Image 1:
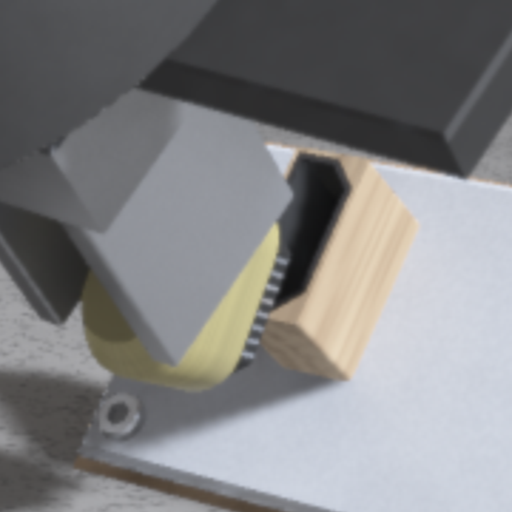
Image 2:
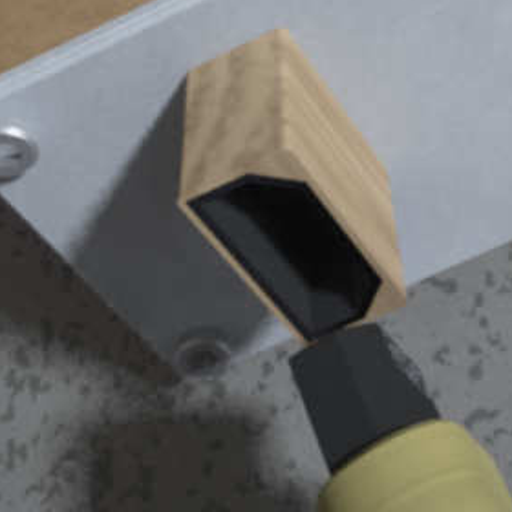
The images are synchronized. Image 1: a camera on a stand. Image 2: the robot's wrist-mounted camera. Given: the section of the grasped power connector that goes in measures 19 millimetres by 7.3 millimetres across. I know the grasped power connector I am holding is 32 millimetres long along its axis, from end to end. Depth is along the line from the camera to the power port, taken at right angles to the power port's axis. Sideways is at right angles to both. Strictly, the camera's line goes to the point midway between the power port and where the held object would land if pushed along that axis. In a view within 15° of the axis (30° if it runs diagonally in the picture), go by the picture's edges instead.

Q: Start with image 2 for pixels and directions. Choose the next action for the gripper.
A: Tilt the grasped power connector's tail end 17° to the left and 13° toward the viewer, pivoting on its tip. Turn it 5° anticlockwise, as seen from its tail end. Move the grasped power connector 4.7 mm to the left and 10.0 mm toward the viewer. Then push it straight in.
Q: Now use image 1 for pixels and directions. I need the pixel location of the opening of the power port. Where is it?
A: (296, 234)
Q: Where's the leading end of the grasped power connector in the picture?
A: (244, 300)
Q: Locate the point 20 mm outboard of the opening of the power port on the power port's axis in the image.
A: (222, 149)
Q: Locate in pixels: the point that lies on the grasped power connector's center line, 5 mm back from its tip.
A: (228, 295)
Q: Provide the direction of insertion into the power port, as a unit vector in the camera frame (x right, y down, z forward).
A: [0.49, 0.39, 0.78]
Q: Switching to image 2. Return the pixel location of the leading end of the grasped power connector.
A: (361, 366)
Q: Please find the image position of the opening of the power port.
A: (297, 254)
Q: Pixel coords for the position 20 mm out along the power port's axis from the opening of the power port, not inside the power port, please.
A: (309, 487)
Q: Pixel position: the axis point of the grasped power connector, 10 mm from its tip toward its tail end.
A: (409, 482)
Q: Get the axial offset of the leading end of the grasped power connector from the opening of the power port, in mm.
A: 4.1
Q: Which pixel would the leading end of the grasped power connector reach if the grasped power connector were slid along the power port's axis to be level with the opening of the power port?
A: (356, 325)
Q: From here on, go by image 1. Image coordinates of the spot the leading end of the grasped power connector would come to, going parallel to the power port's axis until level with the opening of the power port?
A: (259, 315)
